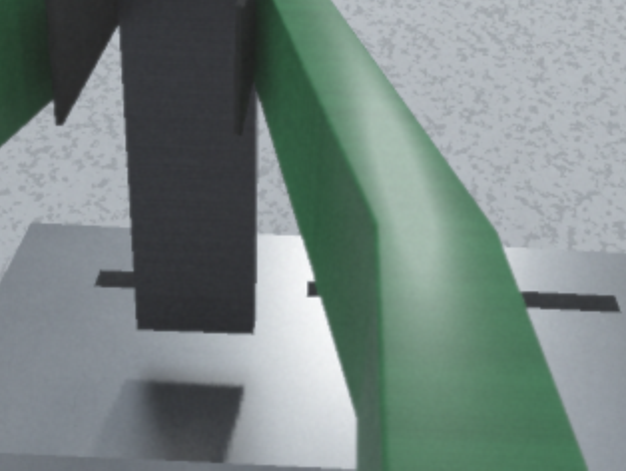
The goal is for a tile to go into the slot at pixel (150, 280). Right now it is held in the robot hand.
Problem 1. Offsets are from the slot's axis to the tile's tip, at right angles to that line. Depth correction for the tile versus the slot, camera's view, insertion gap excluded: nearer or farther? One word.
farther
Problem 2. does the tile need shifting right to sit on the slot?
no
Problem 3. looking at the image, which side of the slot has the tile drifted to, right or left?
right
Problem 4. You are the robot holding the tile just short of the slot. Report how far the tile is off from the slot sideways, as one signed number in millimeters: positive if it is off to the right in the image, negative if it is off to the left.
+9 mm
